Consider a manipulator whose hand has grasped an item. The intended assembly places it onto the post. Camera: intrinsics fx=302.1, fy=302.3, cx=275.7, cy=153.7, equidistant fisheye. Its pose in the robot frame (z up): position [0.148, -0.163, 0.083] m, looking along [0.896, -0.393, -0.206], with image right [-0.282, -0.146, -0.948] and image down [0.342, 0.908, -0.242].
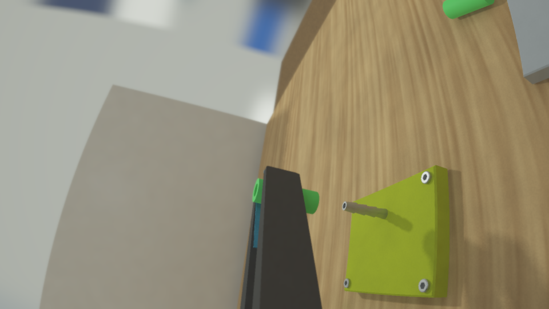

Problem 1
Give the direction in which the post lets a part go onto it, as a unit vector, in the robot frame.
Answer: [0.00, 0.00, -1.00]

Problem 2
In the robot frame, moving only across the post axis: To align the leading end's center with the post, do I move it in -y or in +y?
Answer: -y

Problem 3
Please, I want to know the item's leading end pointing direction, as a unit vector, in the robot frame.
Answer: [0.00, 0.00, -1.00]

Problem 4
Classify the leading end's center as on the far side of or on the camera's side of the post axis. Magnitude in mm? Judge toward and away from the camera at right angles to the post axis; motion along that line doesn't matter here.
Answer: Camera's side, 1.2 mm

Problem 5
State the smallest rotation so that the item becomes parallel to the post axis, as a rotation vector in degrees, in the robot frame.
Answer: [0, 0, 0]
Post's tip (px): (344, 205)
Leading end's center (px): (314, 203)
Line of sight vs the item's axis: 69 degrees
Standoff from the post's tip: 18.1 mm
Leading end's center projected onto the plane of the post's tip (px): (344, 209)
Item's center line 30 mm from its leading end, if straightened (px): (260, 191)
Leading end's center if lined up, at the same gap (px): (314, 199)
